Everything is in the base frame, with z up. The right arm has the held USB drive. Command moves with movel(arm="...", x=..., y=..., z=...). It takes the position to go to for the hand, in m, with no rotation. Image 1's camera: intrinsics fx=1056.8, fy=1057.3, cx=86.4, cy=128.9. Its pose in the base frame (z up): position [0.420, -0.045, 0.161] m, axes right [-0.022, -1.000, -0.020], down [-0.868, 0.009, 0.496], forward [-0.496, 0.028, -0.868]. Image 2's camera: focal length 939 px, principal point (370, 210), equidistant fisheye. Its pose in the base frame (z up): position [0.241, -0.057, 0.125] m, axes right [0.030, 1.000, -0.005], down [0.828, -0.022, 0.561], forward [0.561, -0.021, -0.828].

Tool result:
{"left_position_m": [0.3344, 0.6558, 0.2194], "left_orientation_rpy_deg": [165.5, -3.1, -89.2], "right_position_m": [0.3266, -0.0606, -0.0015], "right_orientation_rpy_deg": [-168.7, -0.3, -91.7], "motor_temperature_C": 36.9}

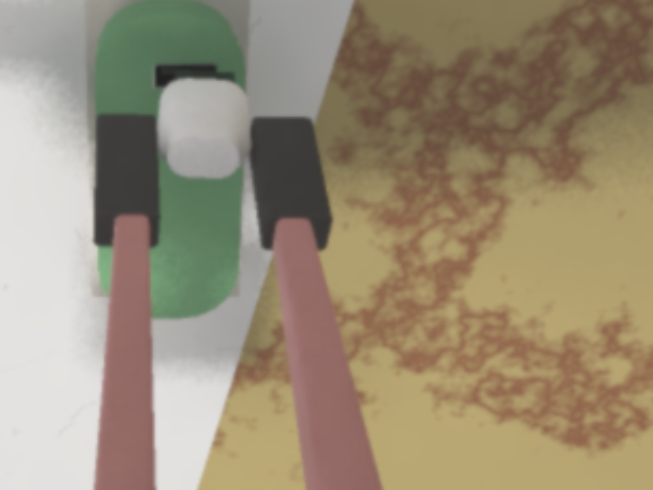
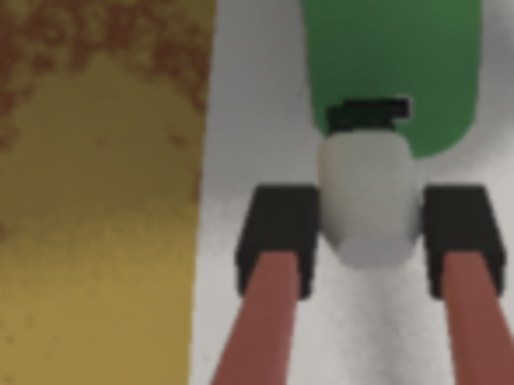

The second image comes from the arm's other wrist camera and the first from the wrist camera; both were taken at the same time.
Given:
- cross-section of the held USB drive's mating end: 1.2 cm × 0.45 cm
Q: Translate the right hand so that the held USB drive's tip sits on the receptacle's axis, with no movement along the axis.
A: movel(arm="right", x=0.3271, y=-0.0570, z=-0.0016)

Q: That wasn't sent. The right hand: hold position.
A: movel(arm="right", x=0.3266, y=-0.0606, z=-0.0015)
